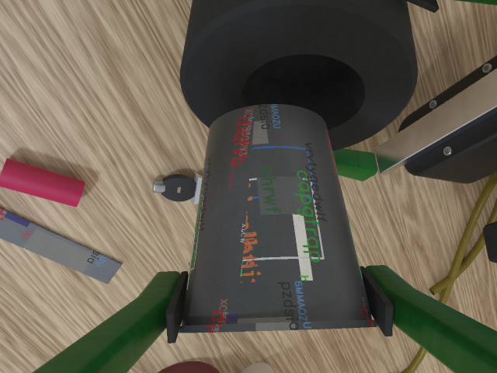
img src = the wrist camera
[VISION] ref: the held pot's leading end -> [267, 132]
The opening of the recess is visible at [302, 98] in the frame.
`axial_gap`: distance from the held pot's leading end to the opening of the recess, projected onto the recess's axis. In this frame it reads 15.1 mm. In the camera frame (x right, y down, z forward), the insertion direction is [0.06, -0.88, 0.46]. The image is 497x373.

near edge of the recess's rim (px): [306, 54]
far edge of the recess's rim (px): [299, 133]
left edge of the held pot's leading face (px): [209, 135]
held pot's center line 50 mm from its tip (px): [273, 266]
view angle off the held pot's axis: 65°
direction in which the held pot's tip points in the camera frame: [-0.03, -0.95, 0.32]
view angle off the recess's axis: 51°
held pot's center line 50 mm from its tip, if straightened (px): [261, 260]
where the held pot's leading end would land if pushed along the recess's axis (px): [269, 101]
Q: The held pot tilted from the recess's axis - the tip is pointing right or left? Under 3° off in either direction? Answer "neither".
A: left
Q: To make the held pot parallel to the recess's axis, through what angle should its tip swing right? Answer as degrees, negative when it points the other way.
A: 4
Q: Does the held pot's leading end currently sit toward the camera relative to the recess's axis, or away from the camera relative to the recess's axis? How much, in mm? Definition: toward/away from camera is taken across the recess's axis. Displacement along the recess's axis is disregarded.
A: away, 1.5 mm
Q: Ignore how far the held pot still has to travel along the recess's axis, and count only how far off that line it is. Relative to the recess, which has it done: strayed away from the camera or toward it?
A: away
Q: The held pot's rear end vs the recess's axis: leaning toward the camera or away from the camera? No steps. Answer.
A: away
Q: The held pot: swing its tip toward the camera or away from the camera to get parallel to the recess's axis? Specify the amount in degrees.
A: away, 10°
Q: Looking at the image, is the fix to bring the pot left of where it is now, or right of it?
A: The fix is to bring it right.
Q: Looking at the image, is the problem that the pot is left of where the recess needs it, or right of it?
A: It's left of it.
